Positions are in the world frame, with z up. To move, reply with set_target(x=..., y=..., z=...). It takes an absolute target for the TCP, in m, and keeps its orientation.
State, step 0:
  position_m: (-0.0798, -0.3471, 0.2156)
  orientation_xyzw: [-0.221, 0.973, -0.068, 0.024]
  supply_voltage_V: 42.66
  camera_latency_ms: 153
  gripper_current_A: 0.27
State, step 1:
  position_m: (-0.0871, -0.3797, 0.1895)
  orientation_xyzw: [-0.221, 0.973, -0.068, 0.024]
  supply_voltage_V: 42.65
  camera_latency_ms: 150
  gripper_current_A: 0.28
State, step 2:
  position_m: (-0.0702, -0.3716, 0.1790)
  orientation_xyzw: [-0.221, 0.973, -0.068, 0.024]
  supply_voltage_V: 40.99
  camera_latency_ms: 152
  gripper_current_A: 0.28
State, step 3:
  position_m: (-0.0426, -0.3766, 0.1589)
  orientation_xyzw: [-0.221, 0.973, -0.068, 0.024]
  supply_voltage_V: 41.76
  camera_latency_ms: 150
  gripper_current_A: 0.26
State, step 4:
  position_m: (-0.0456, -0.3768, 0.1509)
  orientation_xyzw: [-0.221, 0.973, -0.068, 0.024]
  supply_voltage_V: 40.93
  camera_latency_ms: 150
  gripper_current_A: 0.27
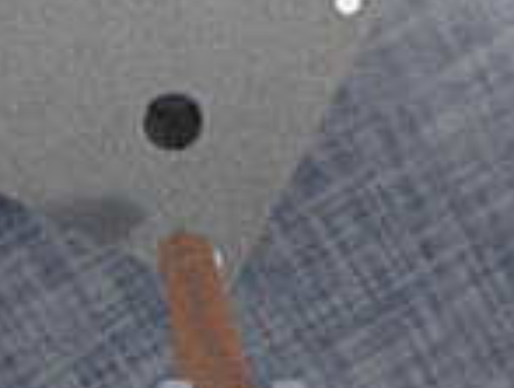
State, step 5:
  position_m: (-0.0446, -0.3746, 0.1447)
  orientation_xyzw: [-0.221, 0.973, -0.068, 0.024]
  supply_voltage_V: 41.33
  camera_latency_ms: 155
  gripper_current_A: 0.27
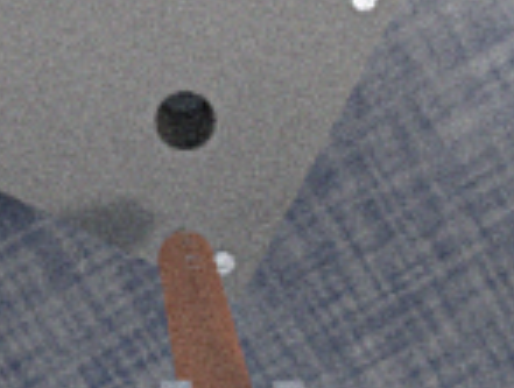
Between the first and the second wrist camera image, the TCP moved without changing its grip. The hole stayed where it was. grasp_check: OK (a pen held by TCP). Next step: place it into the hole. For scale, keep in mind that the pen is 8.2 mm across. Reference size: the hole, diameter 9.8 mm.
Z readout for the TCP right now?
0.1447 m

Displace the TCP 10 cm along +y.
set_target(x=-0.0446, y=-0.2746, z=0.1447)

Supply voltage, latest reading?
41.33 V

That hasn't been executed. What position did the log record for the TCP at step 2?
(-0.0702, -0.3716, 0.1790)
